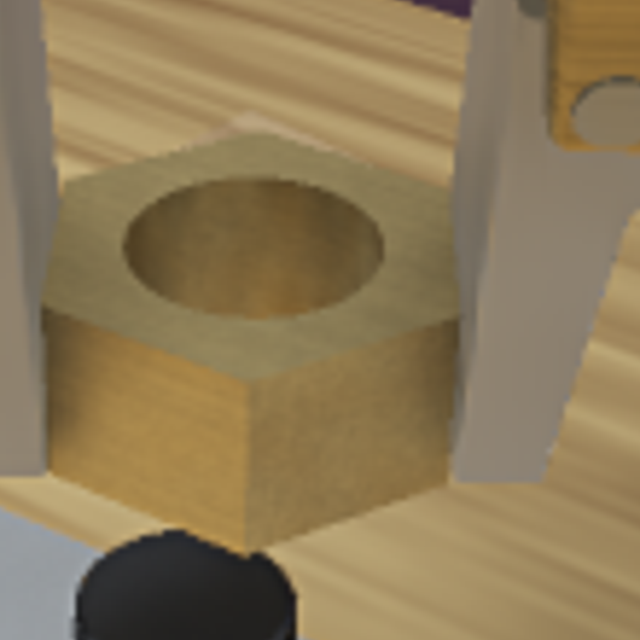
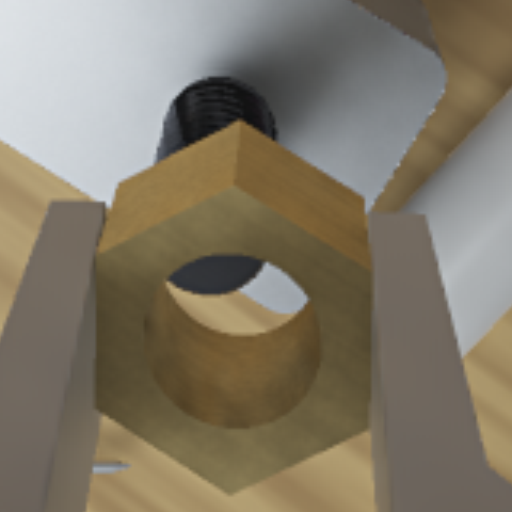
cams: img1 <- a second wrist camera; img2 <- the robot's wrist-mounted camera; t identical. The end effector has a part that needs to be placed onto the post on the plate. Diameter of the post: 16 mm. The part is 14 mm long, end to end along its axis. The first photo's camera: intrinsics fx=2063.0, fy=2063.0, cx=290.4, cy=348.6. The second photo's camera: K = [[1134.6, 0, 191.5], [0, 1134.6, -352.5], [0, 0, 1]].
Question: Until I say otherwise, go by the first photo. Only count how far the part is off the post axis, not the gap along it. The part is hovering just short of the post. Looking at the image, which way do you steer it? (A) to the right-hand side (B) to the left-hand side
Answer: B
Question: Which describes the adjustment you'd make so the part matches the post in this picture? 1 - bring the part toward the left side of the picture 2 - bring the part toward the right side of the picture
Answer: 1
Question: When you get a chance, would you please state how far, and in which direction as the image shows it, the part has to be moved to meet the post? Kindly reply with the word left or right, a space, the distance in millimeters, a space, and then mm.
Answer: left 5 mm
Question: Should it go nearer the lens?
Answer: Yes
